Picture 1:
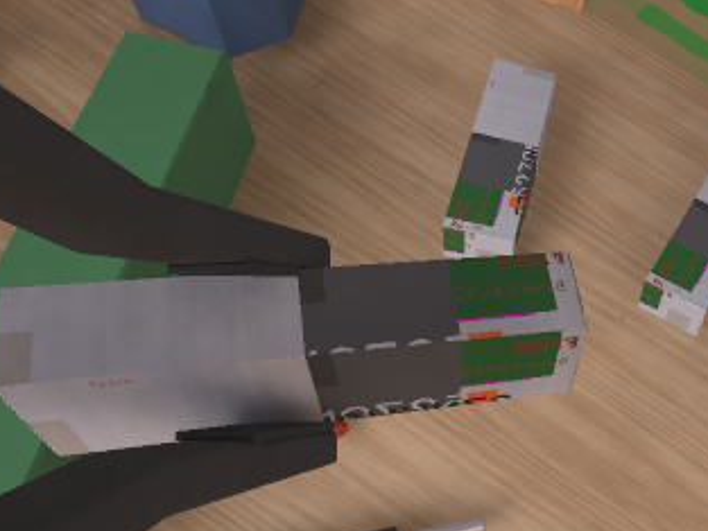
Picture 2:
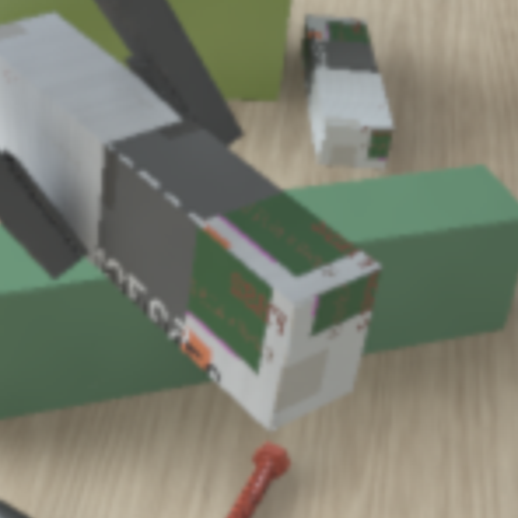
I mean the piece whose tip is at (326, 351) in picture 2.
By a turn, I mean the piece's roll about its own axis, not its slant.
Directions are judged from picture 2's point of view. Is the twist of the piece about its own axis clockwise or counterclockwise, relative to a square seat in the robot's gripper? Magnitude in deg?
clockwise, 31°
